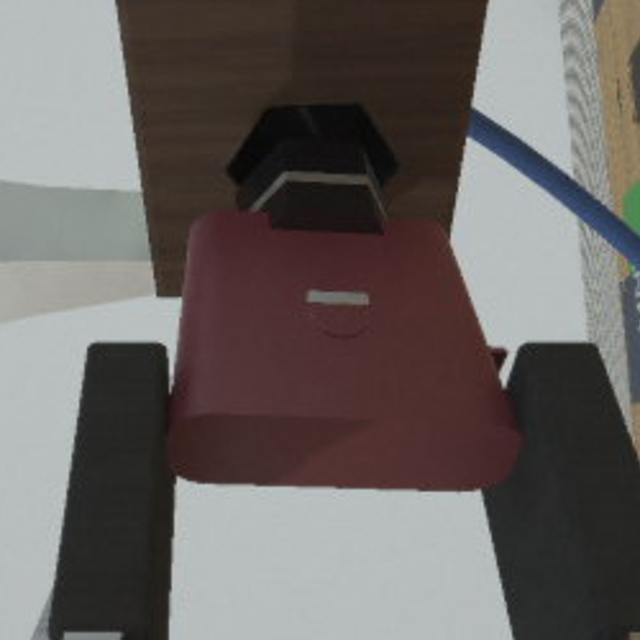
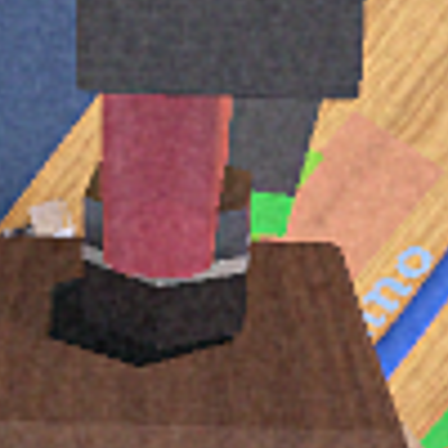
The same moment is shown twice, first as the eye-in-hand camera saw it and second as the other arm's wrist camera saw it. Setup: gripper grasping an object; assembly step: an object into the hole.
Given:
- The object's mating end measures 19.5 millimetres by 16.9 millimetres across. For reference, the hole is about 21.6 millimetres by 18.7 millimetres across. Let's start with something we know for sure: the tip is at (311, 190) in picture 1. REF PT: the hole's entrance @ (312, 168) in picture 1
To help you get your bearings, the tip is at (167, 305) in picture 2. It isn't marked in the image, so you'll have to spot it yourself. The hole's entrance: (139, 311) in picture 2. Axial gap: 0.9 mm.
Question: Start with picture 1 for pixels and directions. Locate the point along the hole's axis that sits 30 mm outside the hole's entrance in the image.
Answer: (330, 348)

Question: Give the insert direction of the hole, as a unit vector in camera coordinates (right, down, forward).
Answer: [0.00, -0.70, 0.72]

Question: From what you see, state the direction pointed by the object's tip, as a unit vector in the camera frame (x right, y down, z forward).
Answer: [-0.02, -0.69, 0.72]

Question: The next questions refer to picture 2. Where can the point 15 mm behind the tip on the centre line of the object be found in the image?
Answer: (170, 173)

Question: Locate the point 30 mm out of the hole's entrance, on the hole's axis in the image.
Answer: (144, 43)

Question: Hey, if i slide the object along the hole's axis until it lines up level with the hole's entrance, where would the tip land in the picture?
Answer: (166, 313)

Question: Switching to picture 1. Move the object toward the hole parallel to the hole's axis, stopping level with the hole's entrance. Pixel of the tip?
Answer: (310, 186)

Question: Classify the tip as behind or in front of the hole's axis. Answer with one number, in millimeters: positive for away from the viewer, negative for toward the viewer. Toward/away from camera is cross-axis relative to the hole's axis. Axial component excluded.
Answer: 2.9

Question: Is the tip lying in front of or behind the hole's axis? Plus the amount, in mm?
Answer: behind, 2.9 mm

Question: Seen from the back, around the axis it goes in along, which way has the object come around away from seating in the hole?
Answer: Clockwise
